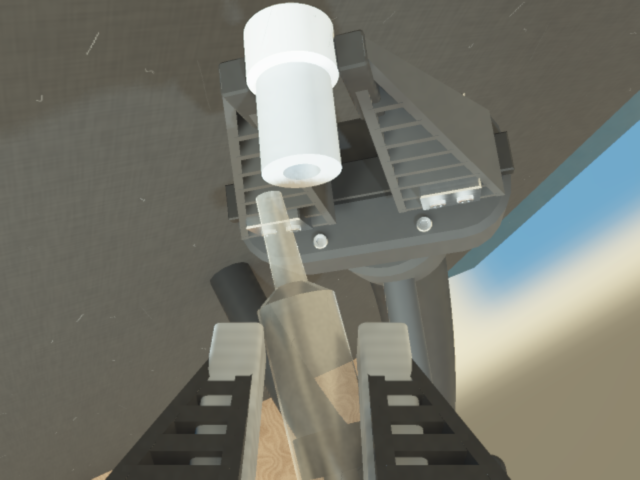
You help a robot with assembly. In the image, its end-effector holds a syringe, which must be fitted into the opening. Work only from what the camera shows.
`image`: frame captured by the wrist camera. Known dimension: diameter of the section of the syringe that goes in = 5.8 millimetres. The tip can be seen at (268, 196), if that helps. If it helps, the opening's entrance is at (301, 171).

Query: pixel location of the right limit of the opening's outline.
(320, 170)
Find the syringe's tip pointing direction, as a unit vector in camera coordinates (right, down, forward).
[-0.26, -0.93, 0.26]
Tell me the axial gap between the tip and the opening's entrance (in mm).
2.9 mm
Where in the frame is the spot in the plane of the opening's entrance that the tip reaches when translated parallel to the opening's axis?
(267, 181)
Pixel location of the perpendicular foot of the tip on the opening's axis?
(303, 186)
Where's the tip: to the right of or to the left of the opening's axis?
Left
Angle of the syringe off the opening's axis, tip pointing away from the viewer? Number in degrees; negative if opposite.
-2
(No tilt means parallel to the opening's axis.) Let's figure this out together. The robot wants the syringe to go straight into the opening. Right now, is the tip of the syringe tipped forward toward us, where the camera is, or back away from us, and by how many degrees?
Forward toward us, 2 degrees.
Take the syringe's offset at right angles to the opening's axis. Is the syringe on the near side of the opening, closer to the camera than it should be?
No
